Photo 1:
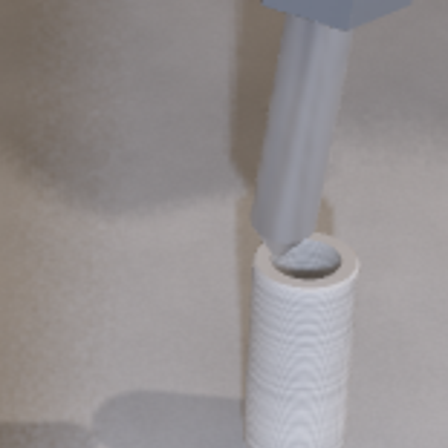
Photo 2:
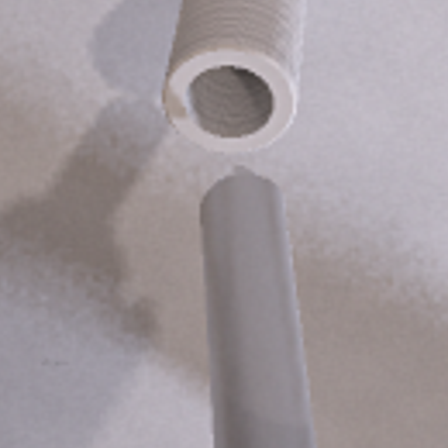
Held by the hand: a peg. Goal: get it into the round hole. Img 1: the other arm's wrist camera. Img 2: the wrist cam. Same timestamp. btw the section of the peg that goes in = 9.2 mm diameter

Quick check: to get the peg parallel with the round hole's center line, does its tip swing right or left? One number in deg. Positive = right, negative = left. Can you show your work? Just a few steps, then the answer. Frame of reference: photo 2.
Tip at (239, 172)
30 mm back along its center line: (259, 392)
If it were straight, that would be at (208, 394)
The difference has a component of 50.4 px right
At about 10.7 px/mm, that's 50.4 / 10.7 = 4.7 mm
Its rear end leans asin(4.7 / 30) = 9° that way, so its tip points left
Final answer: 9
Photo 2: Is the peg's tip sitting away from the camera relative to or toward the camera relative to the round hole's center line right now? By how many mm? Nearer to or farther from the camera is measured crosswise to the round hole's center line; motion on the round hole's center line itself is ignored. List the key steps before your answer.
Photo 2: tip at (239, 172), round hole at (229, 102)
Photo 1: tip at (277, 251), round hole at (306, 259)
Let g be the gap along the axis, d the offset away from photo 2's camera, and s the offset to the right in photo 2
s ≈ 2.2 mm
In photo 2 it looks 7.3 mm out along the axis: 0.63 g + 0.77 d - 0.01 s = 7.3
In photo 1 it looks 0.8 mm out along the axis: 0.84 g - 0.28 d - 0.47 s = 0.8
Solving: g = 4.2 mm, d = 6.1 mm
Final answer: 6.1 mm away
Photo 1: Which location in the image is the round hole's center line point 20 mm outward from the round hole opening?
(314, 136)
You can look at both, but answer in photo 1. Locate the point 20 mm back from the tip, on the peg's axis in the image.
(298, 137)
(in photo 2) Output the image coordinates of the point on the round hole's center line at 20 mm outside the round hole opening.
(209, 232)
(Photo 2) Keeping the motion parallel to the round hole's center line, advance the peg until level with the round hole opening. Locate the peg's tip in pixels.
(242, 146)
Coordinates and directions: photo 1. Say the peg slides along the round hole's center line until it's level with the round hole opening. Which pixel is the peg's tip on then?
(275, 277)
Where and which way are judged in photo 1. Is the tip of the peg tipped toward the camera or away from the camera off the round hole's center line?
away
